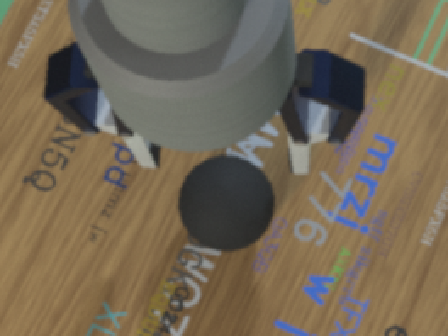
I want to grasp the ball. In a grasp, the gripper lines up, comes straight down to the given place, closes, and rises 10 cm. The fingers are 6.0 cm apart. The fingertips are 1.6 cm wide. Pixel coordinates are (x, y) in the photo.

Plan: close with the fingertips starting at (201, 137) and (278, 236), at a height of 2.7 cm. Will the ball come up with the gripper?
Yes.
